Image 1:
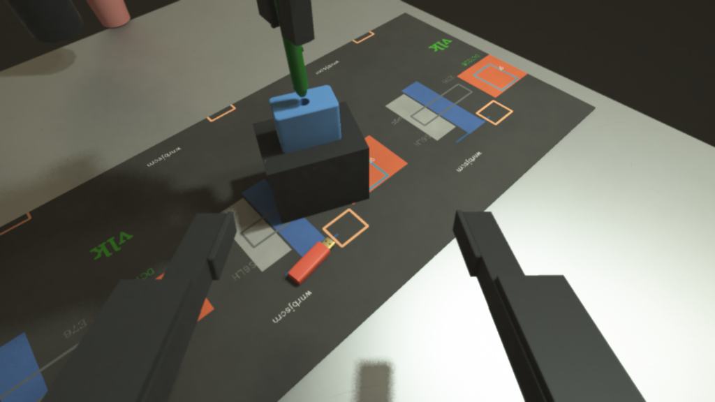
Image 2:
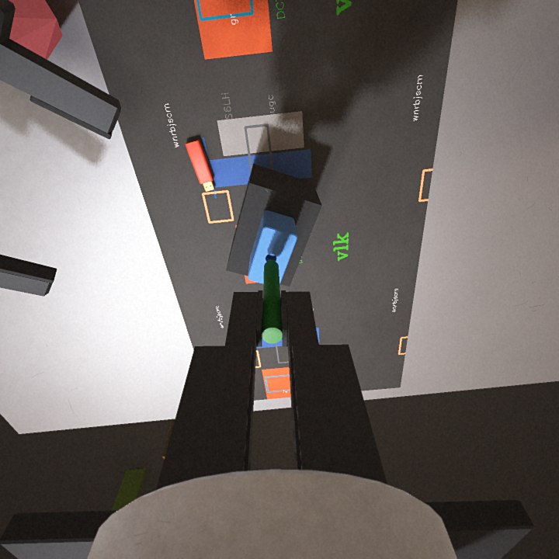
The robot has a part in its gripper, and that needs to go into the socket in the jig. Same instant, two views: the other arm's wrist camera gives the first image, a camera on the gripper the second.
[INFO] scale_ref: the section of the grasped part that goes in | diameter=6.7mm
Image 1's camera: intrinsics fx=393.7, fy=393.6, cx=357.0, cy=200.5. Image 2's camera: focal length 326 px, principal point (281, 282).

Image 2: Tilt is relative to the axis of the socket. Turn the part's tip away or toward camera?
toward
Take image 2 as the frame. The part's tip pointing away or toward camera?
away
